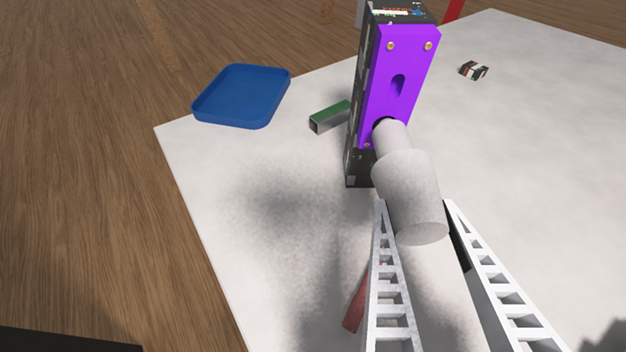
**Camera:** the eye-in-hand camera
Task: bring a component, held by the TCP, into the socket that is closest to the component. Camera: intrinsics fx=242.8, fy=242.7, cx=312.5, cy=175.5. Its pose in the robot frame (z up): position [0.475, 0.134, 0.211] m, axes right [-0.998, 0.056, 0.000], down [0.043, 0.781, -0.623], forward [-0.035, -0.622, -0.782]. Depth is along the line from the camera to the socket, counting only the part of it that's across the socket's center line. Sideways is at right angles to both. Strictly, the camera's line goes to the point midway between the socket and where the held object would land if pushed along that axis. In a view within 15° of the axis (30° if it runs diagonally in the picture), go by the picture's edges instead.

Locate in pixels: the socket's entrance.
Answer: (384, 126)
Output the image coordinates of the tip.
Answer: (386, 124)
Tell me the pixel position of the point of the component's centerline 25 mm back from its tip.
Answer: (393, 148)
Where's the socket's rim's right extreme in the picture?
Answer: (396, 122)
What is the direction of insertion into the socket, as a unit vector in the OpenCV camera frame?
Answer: [0.00, -0.78, 0.62]
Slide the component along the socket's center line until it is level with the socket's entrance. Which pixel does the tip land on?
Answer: (385, 122)
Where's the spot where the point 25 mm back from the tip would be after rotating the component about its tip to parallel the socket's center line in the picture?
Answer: (393, 150)
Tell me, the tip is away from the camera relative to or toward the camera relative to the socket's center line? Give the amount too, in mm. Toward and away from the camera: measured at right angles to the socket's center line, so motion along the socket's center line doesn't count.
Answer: 2.9 mm toward
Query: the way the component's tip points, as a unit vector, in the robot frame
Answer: [-0.06, -1.00, -0.04]
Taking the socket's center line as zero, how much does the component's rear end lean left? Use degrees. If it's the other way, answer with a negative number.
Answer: -1.0
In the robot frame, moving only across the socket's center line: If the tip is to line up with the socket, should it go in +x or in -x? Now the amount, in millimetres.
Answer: 0.0 mm
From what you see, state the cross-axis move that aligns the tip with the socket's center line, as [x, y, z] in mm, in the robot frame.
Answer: [0.0, 0.0, -3.2]
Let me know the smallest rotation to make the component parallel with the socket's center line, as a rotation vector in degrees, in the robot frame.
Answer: [-2, 0, 0]
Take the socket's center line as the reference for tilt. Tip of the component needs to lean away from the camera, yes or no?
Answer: No
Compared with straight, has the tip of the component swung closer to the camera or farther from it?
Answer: farther
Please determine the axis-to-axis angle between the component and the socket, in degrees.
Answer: 2.3
